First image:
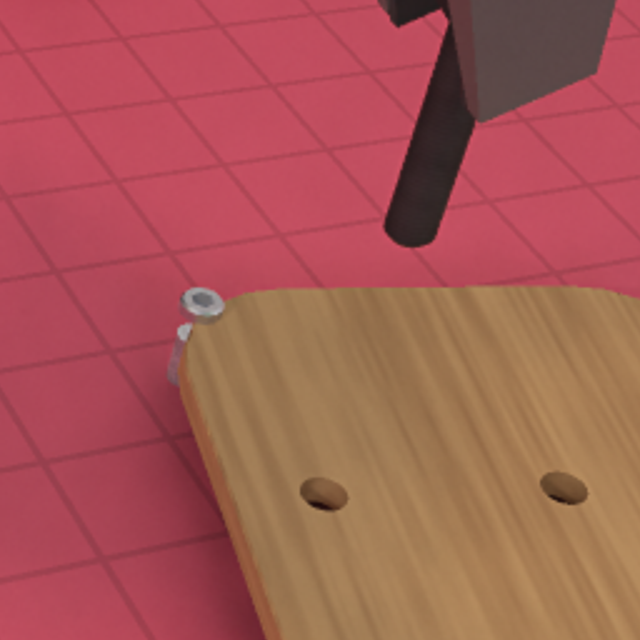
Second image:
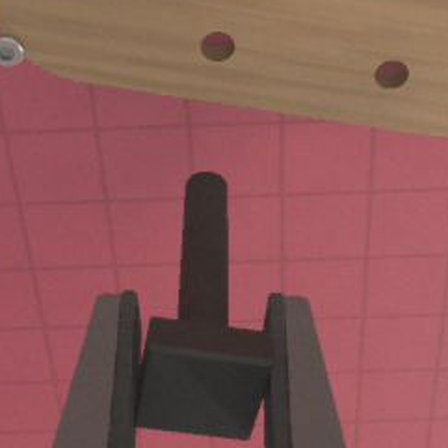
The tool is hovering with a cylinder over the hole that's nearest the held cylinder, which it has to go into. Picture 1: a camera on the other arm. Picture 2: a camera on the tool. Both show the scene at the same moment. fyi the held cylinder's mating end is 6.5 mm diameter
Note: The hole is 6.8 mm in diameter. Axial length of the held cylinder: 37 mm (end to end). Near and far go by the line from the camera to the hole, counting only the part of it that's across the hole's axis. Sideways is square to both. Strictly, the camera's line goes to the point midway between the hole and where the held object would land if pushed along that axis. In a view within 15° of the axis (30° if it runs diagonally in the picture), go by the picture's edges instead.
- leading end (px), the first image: [407, 236]
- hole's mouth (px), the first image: [324, 494]
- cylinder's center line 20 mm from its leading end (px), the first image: [455, 93]
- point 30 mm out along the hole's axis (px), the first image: [385, 321]
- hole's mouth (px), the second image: [217, 46]
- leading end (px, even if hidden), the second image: [206, 184]
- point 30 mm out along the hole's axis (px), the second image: [217, 138]
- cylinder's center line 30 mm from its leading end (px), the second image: [202, 344]
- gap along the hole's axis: 41.8 mm
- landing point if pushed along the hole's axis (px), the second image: [208, 46]
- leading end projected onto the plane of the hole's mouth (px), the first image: [319, 485]
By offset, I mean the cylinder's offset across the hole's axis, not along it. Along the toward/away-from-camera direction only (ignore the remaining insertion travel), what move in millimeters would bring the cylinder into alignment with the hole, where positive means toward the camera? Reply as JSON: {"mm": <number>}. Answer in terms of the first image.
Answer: {"mm": 1.4}
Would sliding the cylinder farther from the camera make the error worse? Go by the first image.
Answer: Yes
